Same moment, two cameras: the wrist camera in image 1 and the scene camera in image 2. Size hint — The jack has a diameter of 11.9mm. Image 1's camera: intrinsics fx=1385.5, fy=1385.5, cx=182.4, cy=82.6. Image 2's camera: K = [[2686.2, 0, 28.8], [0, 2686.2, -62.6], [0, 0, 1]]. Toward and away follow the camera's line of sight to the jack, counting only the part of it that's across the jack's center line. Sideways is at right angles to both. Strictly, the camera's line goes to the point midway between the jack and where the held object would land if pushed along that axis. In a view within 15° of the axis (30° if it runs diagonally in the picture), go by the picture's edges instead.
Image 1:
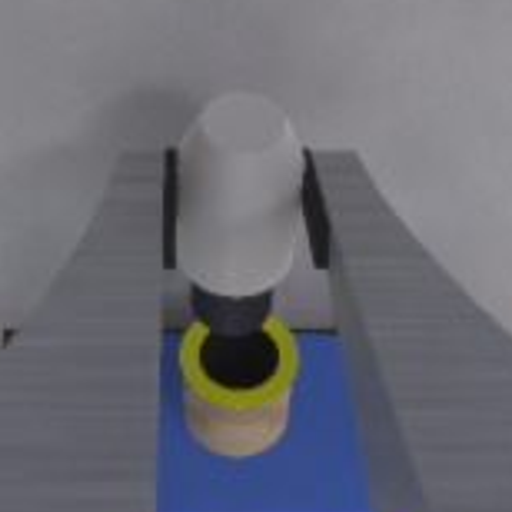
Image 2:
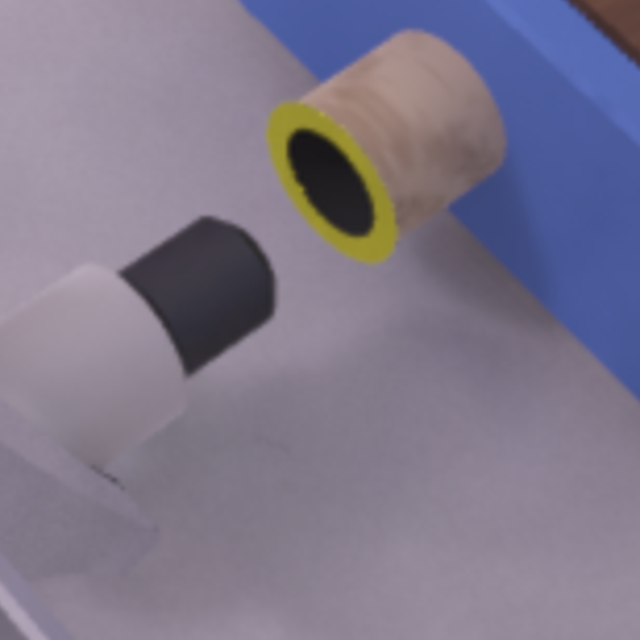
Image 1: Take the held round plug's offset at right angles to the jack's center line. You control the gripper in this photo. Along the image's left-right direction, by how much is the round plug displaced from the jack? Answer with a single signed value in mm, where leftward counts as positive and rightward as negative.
+1.5 mm

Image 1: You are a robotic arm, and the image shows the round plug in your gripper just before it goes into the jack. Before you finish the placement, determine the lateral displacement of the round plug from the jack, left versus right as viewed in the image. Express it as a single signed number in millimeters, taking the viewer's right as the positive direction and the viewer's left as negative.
-1.5 mm

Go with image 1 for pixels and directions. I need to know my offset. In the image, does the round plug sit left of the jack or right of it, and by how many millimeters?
Left of it, 1.5 mm
